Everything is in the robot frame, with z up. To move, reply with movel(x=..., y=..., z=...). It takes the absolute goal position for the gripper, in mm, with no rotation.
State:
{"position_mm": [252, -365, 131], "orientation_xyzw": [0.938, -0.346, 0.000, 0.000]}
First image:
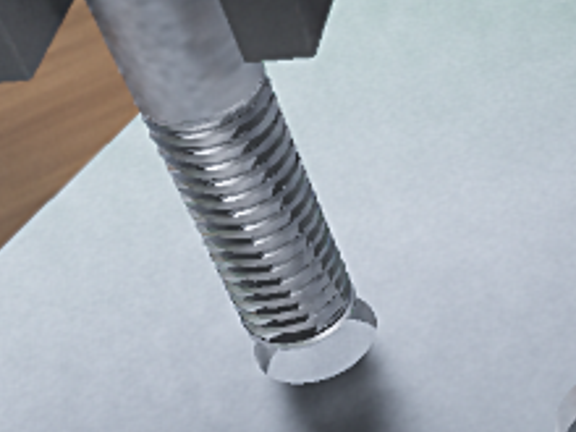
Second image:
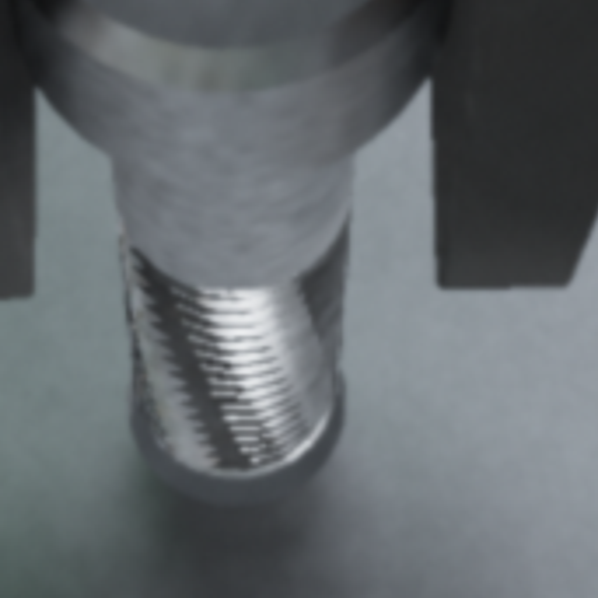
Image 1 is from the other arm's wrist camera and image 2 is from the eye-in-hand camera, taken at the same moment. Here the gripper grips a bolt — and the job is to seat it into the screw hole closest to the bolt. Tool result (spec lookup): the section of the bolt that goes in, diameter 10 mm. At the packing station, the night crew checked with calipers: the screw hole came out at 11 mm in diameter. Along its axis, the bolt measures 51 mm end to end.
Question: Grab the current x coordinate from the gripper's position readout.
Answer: 252
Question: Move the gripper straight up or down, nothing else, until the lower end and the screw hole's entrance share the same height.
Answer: movel(x=252, y=-365, z=127)
